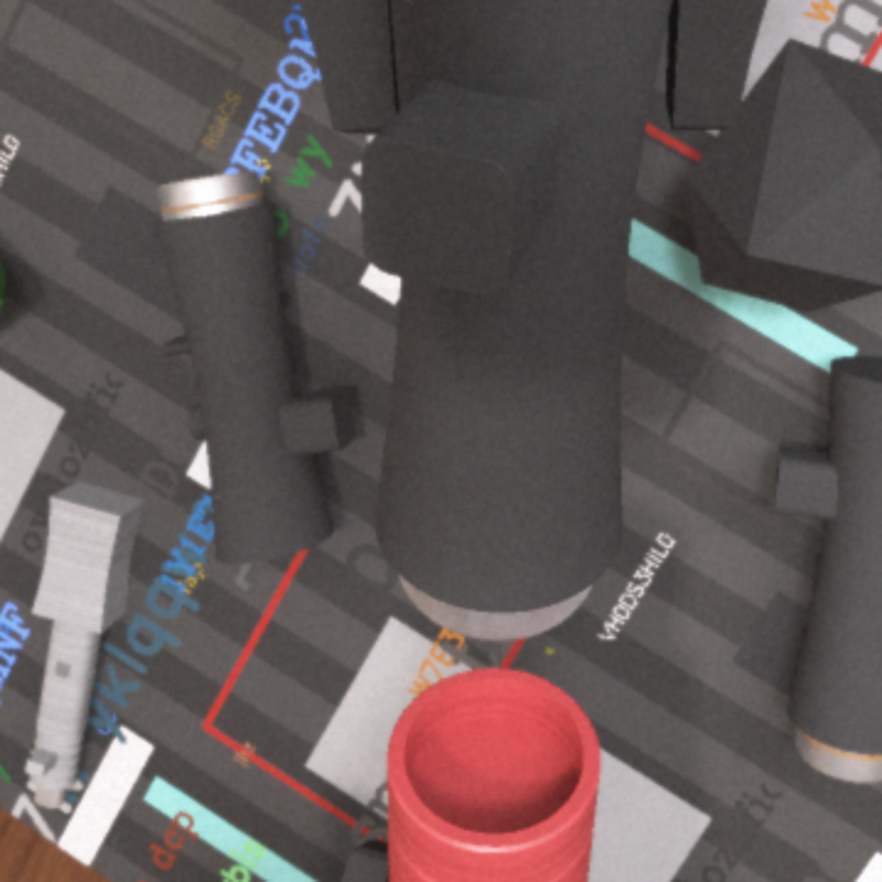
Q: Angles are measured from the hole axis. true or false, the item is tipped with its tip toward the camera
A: false

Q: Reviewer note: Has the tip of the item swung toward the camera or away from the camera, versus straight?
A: The tip has swung 2° away from the camera.

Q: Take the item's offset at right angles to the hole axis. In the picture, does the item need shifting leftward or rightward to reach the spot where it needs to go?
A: It needs shifting rightward.
